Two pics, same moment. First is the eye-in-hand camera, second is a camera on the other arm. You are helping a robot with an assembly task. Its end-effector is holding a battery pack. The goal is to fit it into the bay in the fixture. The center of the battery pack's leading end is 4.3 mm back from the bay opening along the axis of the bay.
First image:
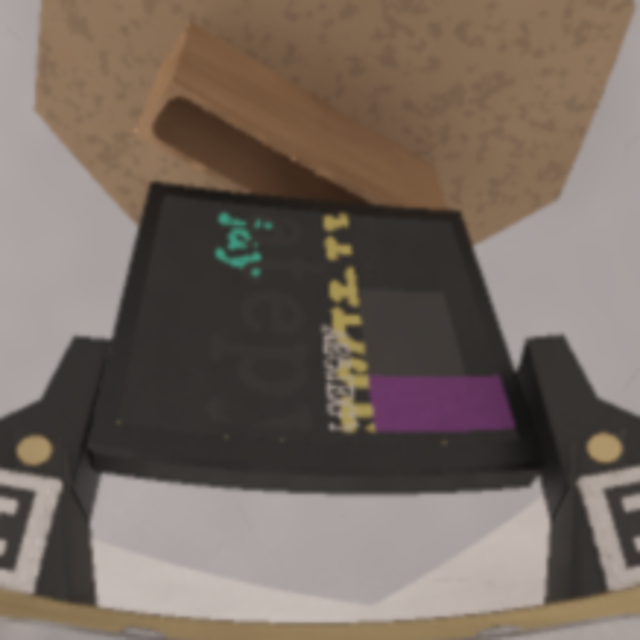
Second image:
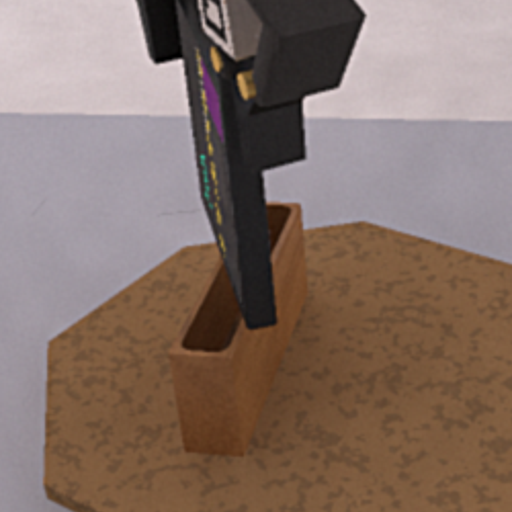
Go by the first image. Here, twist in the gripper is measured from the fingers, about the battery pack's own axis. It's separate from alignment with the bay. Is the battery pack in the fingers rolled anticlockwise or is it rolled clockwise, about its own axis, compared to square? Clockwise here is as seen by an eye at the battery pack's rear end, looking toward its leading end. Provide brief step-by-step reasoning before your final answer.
Across its leading end, its midline runs from (153, 192) to (453, 220)
Square in the fingers, that would run from (154, 210) to (457, 203)
So it's rolled about 9° clockwise
Answer: Clockwise

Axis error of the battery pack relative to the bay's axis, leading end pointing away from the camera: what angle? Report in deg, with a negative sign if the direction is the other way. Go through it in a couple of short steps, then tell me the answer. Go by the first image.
Leading end at (306, 210)
50 mm back along its center line: (318, 413)
If it were straight, that would be at (313, 412)
The difference has a component of 1.0 px further from the camera
At about 3.91 px/mm, that's 1.0 / 3.91 = 0.3 mm
Its rear end leans asin(0.3 / 50) = 0° that way
Answer: 0

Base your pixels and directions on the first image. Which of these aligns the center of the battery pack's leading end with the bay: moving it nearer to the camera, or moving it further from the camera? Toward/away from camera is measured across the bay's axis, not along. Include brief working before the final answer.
The first image: leading end at (306, 210), bay at (303, 193)
The second image: leading end at (236, 258), bay at (241, 270)
Let g be the gap along the axis, d the offset away from the first image's camera, and s the offset to the right in the first image
s ≈ 0.5 mm
In the first image it looks 3.4 mm out along the axis: 0.59 g + 0.81 d = 3.4
In the second image it looks 3.2 mm out along the axis: 0.85 g - 0.15 d - 0.51 s = 3.2
Solving: g = 4.3 mm, d = 1.1 mm
Answer: Nearer

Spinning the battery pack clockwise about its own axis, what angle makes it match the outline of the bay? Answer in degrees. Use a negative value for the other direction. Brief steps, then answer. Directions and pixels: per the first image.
Across its leading end, its midline runs from (153, 192) to (453, 220)
Matched to the bay, that would run from (173, 137) to (424, 268)
So it's rolled about 26° anticlockwise
Answer: 26
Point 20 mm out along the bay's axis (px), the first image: (305, 257)
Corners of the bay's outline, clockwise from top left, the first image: (174, 90), (447, 241), (414, 274), (145, 132)
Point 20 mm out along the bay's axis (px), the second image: (233, 199)
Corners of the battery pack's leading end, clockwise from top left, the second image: (204, 201), (224, 197), (273, 326), (250, 330)
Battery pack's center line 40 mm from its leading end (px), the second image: (219, 108)
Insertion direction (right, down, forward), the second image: [0.02, 0.84, 0.54]
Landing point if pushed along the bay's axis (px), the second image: (238, 272)
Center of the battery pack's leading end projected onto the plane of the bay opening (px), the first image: (306, 197)
